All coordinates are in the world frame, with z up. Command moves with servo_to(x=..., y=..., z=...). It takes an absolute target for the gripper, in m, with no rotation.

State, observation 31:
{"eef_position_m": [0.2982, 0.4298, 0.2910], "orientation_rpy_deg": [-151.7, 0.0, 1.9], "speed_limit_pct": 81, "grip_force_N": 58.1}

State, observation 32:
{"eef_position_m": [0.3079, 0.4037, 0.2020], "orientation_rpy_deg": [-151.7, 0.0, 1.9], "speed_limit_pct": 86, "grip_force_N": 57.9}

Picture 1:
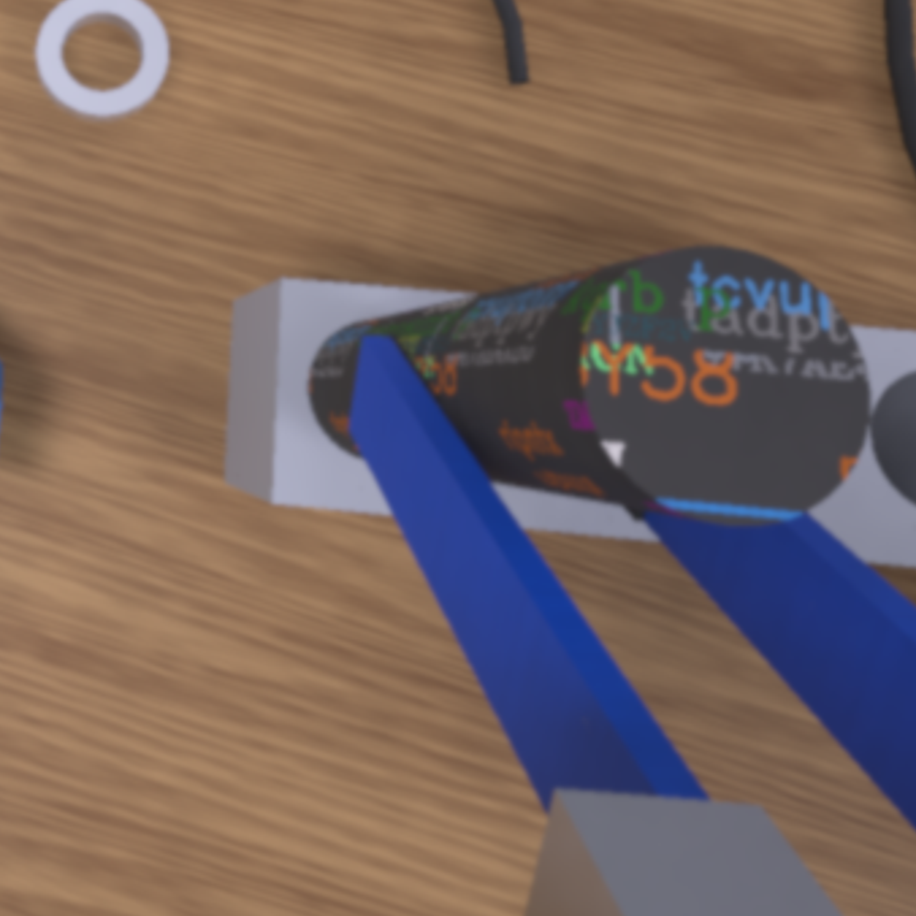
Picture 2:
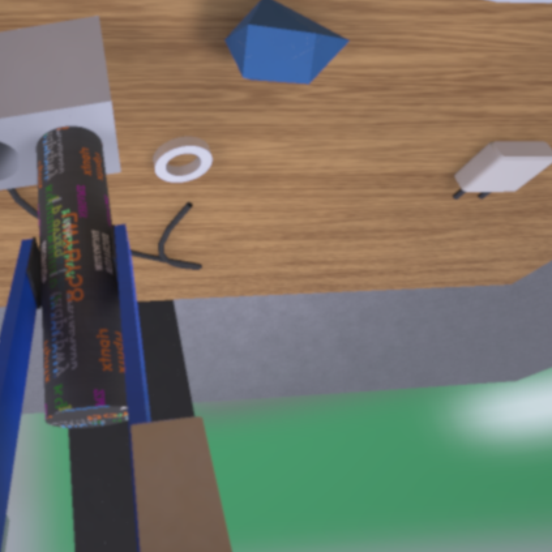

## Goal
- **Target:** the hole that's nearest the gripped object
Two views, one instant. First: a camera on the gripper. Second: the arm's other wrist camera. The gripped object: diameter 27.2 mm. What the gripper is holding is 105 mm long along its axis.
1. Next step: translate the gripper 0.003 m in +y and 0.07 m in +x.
servo_to(x=0.3779, y=0.4067, z=0.2020)

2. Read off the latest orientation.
[-151.7, 0.0, 1.9]
